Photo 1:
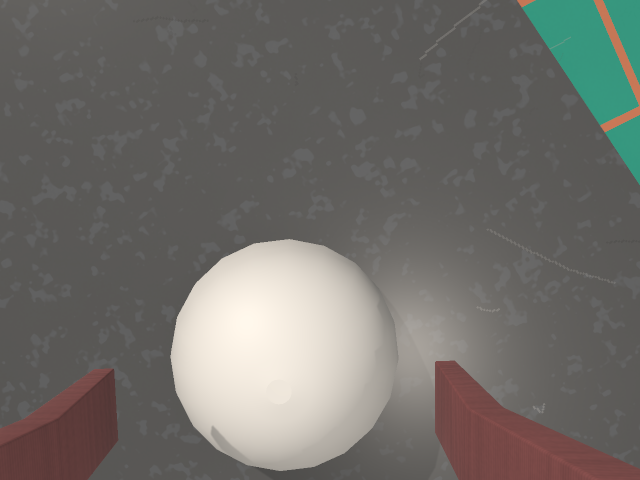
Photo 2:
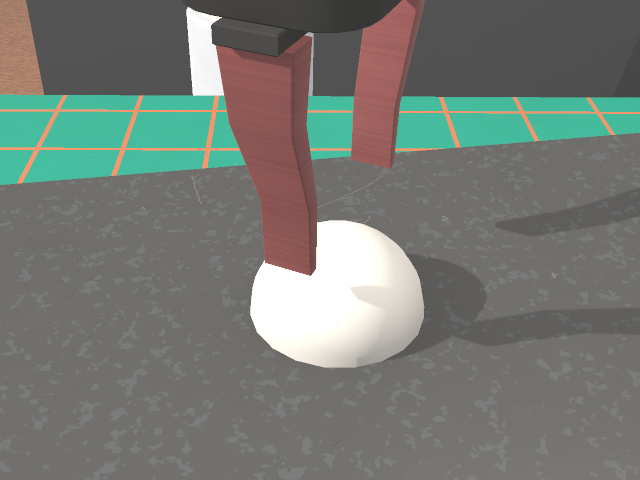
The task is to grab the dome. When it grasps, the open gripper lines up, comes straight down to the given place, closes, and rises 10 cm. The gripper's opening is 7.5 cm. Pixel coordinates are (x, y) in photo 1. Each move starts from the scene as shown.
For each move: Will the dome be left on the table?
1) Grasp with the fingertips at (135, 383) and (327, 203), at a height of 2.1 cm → Yes.
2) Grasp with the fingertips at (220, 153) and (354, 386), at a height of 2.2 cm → Yes.
